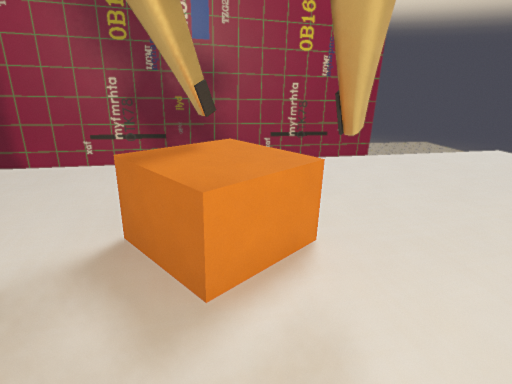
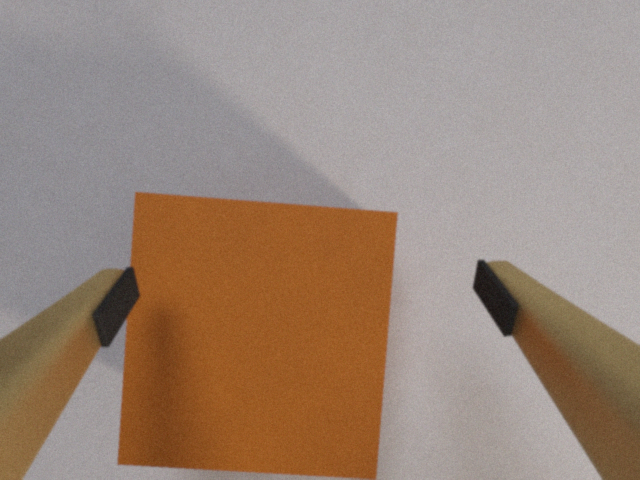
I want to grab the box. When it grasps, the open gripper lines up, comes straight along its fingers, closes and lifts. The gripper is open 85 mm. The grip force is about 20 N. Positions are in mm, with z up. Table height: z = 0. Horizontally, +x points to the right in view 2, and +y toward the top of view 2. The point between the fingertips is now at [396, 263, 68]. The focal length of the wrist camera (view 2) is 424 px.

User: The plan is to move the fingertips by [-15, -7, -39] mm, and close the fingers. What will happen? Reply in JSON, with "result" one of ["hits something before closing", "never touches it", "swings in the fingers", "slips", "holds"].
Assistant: {"result": "holds"}

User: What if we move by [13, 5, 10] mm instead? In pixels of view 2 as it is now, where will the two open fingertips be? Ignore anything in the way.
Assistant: [178, 265] and [547, 257]
